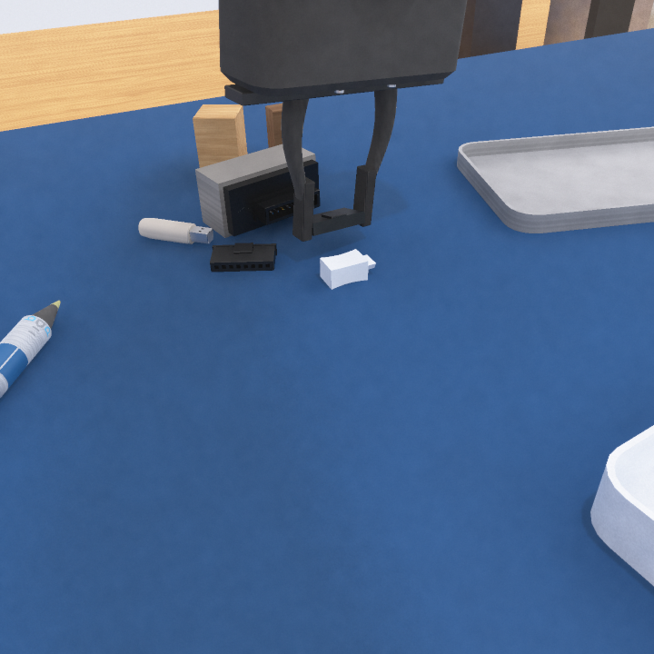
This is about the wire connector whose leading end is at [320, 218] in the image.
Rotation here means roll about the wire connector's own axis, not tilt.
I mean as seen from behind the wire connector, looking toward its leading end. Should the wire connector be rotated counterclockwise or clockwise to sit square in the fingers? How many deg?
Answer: 0°

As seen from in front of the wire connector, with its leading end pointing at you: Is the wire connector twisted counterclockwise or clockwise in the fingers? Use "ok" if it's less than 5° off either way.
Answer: ok

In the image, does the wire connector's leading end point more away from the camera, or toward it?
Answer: away
